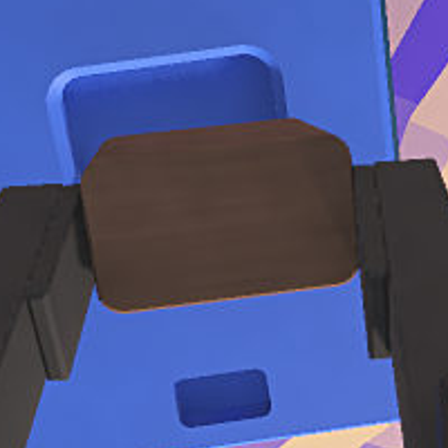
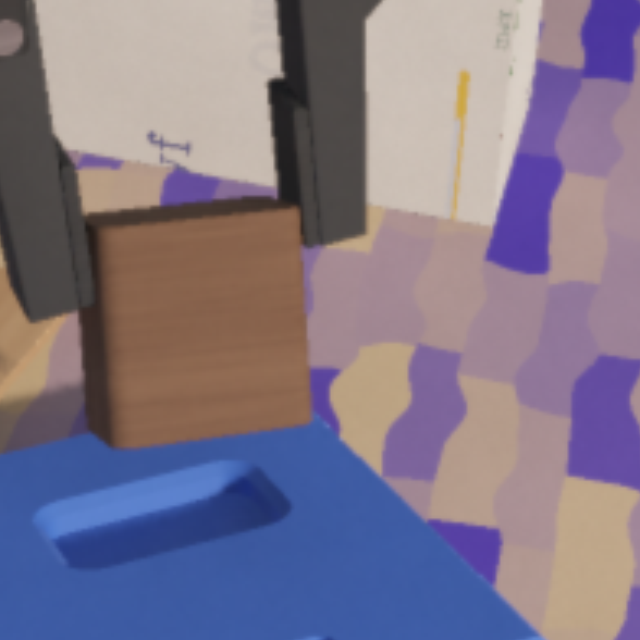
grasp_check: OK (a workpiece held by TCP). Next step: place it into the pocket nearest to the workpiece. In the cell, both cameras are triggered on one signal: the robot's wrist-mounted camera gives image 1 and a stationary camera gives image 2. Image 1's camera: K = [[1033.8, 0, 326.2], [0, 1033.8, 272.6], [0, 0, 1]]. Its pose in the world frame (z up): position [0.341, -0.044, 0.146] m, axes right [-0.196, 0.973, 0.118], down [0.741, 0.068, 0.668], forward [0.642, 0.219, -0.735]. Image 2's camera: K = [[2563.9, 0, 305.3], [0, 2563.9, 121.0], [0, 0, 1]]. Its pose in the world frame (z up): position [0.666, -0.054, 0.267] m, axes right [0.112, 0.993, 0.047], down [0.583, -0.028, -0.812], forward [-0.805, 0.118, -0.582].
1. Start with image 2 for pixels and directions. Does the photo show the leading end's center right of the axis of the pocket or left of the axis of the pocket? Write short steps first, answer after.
Leading end at [199, 426], pocket at [162, 512]
Gap along the axis ≈ 13.4 mm
Pushed straight in, it lands at [208, 518]
Its miss has a component of 45.1 px right
Scale that way ≈ 7.6 px/mm
Offset = 45.1 / 7.6 = 5.9 mm
=> Right

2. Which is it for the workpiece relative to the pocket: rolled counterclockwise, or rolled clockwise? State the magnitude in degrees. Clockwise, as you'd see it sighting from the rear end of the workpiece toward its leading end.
Clockwise, 3 deg

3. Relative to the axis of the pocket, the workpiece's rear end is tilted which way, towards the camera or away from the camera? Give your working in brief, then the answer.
If it were straight, the workpiece would be seen about 64° from end-on
It's seen about 77° from end-on
Its rear end leans 77 - 64 = 13° away from the camera, so its leading end points towards the camera
=> Away

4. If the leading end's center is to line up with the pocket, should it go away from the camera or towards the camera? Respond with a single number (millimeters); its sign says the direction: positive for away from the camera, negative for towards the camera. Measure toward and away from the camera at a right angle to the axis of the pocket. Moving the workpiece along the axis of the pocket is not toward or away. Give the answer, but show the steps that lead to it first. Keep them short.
Image 2: leading end at [199, 426], pocket at [162, 512]
Image 1: leading end at [211, 189], pocket at [172, 131]
Let g be the gap along the axis, d the offset away from image 2's camera, and s the offset to the right in image 2
s ≈ 5.9 mm
In image 2 it looks 10.5 mm out along the axis: 0.89 g + 0.46 d = 10.5
In image 1 it looks 6.4 mm out along the axis: 0.29 g - 0.96 d - 0.03 s = 6.4
Solving: g = 13.3 mm, d = -2.8 mm
=> 2.8
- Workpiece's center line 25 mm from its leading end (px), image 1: [222, 219]
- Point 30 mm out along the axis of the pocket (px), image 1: [159, 209]
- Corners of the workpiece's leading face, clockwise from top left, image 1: [94, 138], [310, 115], [322, 238], [111, 263]
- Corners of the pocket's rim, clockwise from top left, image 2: [37, 511], [240, 460], [288, 514], [78, 569]
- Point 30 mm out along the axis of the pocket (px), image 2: [141, 304]
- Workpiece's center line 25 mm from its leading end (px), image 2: [186, 235]
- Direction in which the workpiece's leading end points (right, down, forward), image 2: [0.06, 0.99, 0.10]
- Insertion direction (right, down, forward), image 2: [0.07, 0.94, 0.33]
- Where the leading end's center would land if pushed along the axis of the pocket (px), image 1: [212, 156]

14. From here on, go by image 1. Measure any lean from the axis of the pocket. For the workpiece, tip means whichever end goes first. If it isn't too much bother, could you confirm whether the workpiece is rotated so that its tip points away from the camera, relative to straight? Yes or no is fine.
Yes

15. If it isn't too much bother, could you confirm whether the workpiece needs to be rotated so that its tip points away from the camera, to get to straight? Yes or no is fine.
No

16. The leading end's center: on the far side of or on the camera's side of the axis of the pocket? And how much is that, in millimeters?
Far side, 3.0 mm

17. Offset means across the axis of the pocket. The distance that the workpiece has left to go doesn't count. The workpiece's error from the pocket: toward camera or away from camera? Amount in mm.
Away from camera, 3.0 mm.

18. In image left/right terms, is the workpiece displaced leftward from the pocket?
No

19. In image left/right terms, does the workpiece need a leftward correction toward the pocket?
Yes
